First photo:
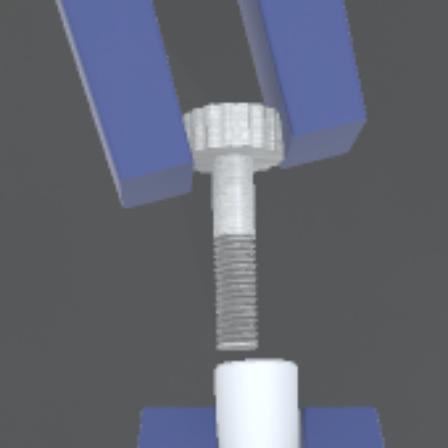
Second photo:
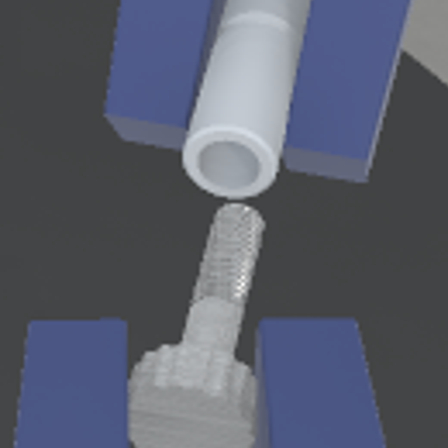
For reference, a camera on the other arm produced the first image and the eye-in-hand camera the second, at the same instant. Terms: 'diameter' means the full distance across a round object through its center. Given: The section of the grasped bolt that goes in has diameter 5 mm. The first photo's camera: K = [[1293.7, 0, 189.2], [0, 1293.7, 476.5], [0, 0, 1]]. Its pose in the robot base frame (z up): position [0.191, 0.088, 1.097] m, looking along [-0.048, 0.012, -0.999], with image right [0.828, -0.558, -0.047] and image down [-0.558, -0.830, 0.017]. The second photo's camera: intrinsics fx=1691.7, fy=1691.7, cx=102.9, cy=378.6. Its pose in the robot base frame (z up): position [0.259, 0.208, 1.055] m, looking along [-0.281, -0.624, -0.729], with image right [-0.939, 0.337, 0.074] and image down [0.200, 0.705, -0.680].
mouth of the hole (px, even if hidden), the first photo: [255, 364]
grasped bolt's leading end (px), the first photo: [237, 348]
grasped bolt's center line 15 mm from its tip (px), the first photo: [233, 220]
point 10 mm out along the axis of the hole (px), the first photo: [253, 276]
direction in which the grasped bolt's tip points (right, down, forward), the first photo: [0.03, 1.00, -0.04]
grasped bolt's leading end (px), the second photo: [239, 221]
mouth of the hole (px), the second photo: [228, 165]
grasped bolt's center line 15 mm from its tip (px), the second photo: [211, 332]
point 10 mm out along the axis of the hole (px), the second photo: [210, 236]
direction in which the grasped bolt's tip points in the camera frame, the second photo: [0.22, -0.74, 0.64]
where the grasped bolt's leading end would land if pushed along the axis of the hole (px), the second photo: [243, 203]
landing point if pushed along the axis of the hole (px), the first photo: [238, 370]
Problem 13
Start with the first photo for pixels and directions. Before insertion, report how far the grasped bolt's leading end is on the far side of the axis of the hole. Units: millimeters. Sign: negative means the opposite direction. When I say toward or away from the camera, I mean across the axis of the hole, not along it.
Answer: 4.6
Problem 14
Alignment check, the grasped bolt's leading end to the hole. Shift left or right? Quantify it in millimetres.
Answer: 2.0 mm right
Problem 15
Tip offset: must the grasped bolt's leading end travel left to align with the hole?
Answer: no
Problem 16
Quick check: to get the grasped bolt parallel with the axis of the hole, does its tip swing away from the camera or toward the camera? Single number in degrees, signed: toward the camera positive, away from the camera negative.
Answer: 0.0
